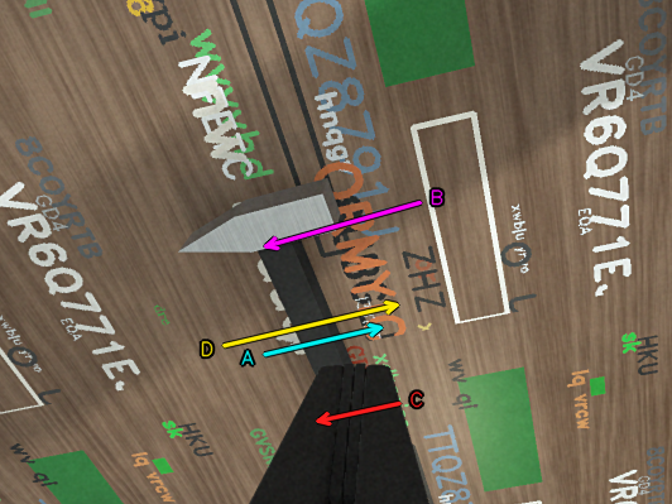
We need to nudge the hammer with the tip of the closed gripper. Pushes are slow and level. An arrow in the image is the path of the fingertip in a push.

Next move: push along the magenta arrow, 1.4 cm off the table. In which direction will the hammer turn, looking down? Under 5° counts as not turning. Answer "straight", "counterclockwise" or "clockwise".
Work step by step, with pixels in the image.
The push goes from (420, 202) to (266, 246).
In the image, it goes mostly left.
The center of mass is at (279, 236). Projected to the push's height, it's at (277, 240).
The push's line passes through the center of mass.
Pushing left, through the center of mass, slides it with almost no turn.
Answer: straight
